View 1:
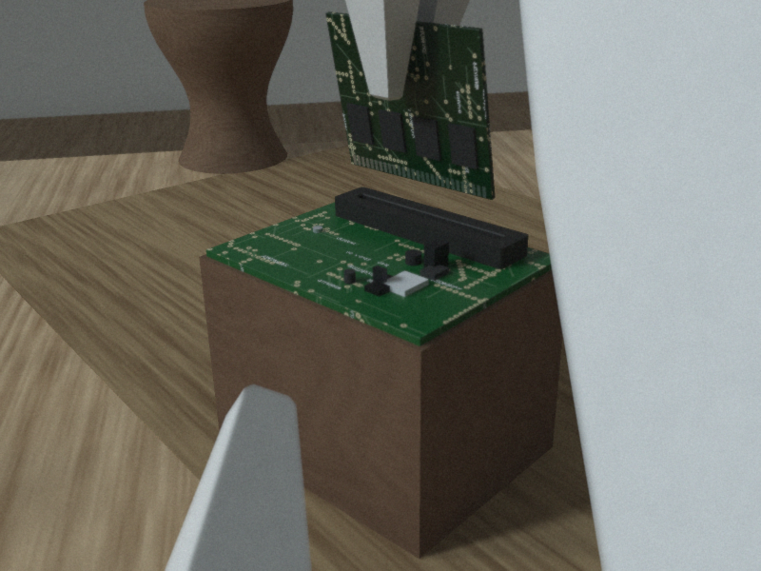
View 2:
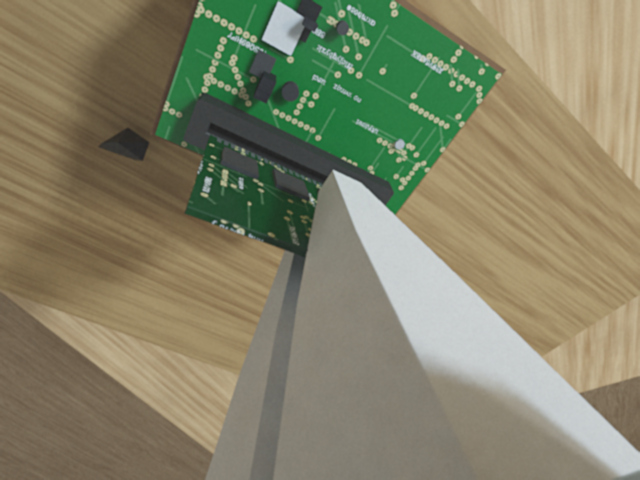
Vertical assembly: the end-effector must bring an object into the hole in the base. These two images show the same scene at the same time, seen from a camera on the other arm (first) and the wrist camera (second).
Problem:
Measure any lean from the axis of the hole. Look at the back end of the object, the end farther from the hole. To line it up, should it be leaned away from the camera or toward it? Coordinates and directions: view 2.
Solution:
Away
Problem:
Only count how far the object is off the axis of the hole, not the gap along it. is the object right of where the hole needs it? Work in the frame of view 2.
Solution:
yes
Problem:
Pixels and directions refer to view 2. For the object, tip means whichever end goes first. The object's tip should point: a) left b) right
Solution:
b
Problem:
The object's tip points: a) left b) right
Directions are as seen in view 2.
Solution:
a
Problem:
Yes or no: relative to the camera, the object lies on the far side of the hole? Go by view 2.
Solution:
No
